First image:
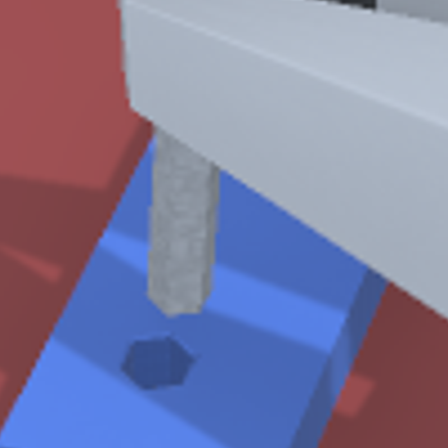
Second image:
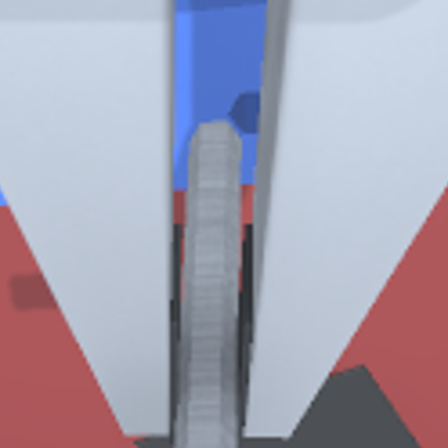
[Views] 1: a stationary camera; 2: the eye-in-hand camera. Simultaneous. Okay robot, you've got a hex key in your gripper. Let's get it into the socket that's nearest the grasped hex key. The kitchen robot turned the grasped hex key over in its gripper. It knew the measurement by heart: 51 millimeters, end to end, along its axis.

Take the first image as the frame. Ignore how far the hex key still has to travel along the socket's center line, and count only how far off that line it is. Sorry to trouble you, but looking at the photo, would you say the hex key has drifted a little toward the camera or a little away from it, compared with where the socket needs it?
away
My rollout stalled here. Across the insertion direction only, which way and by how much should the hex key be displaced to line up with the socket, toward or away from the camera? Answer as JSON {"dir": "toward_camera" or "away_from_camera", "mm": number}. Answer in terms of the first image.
{"dir": "toward_camera", "mm": 4}
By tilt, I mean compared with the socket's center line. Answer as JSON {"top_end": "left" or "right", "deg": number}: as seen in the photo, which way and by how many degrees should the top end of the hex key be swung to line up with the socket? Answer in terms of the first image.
{"top_end": "left", "deg": 3}
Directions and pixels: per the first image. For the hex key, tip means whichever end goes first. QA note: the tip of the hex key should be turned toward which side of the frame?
Right
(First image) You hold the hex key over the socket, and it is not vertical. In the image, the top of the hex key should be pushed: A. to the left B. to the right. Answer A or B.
A
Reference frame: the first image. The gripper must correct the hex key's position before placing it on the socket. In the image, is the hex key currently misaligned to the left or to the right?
To the right
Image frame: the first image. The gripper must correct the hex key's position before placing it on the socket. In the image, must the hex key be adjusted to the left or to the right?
To the left
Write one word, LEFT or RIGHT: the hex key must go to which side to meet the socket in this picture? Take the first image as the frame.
LEFT
